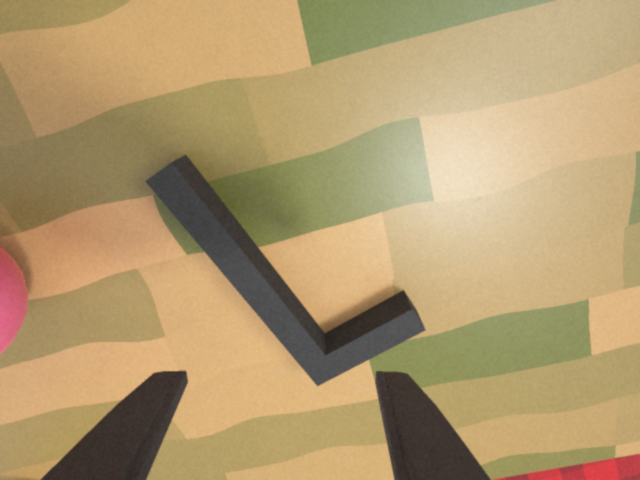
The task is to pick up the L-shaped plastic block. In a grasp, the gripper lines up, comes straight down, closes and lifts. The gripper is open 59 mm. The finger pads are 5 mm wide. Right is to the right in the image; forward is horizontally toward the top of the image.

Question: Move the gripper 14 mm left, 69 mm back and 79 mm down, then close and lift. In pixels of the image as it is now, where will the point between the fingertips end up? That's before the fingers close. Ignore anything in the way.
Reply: (273, 375)

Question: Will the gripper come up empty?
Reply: Yes.

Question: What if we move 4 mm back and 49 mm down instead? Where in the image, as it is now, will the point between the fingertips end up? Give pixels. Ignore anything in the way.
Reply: (291, 304)

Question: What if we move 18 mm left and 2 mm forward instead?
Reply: (222, 370)

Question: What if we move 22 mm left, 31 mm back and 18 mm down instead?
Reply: (231, 407)

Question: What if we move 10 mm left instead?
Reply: (248, 376)

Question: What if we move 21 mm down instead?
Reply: (286, 335)

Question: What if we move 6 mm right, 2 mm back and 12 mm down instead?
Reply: (302, 356)

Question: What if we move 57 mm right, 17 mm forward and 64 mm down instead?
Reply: (418, 246)

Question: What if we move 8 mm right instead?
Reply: (306, 375)
